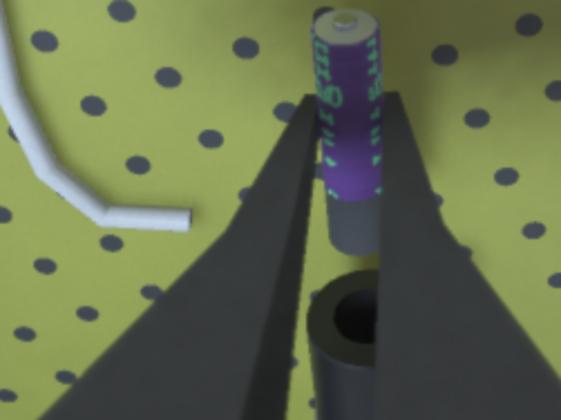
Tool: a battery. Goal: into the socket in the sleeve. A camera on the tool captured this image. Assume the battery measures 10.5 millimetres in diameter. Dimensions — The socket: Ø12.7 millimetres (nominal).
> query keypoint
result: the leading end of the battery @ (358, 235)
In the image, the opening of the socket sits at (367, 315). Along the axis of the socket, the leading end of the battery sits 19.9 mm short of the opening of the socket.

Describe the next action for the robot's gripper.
It's lined up and straight, so slide it straight in.
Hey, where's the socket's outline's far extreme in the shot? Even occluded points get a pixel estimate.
(365, 288)
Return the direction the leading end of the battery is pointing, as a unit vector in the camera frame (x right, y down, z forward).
[0.03, 0.85, 0.52]
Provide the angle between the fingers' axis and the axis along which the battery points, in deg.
75
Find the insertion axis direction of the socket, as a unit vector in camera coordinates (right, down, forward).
[0.04, 0.85, 0.52]
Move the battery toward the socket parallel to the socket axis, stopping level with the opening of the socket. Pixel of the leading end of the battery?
(364, 312)
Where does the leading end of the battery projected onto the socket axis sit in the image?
(362, 237)
